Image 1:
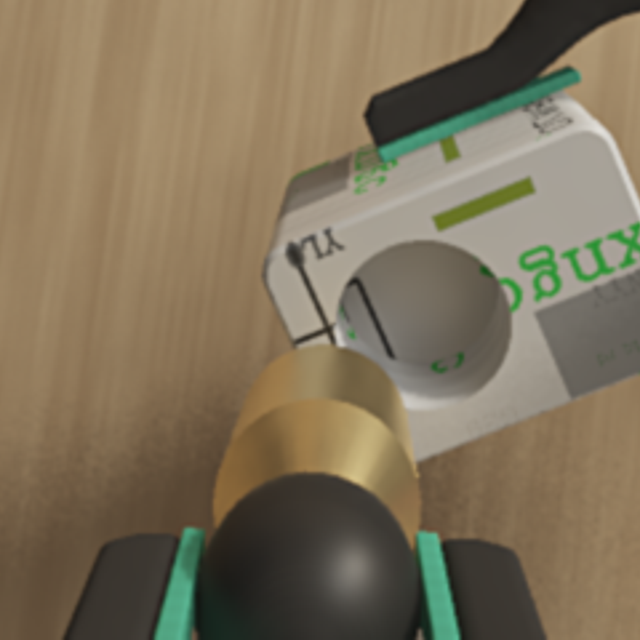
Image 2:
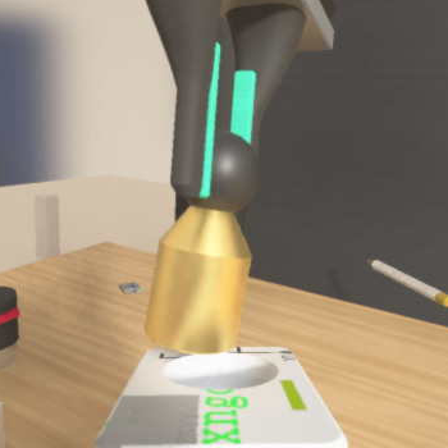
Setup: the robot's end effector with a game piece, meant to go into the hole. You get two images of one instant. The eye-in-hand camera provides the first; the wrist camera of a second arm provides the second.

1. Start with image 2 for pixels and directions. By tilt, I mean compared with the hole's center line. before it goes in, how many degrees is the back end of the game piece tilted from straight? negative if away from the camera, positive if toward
+5°

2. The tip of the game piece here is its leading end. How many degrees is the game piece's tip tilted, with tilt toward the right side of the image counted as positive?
-10°

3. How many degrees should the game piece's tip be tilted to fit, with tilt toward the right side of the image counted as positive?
10°

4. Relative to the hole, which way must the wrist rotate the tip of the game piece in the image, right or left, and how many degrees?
Right, 10 degrees

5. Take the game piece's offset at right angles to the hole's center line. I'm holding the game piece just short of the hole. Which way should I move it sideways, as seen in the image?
Right.

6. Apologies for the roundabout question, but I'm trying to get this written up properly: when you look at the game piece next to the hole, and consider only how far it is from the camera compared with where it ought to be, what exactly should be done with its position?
Move it closer to the camera

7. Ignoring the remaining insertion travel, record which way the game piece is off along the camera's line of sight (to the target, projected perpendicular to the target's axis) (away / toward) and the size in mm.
Away, 14.9 mm
